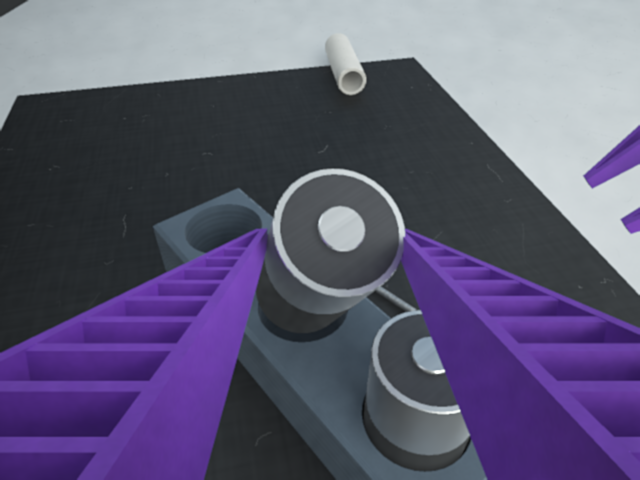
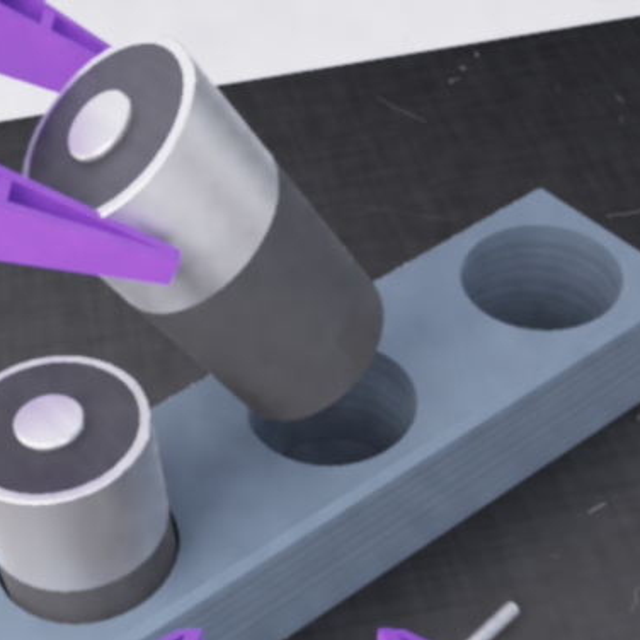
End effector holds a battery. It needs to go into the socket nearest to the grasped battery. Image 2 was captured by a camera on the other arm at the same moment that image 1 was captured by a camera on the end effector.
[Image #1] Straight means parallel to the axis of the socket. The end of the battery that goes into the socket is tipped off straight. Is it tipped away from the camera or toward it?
away

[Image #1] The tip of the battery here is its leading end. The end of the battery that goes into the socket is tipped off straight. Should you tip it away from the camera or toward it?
toward

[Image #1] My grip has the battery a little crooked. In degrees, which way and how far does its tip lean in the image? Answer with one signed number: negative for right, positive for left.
10°

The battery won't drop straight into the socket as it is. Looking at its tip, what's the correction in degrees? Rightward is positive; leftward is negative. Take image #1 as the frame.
+10°

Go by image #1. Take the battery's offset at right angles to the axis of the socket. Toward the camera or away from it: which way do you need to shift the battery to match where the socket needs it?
Away

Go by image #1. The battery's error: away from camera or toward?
Toward the camera.
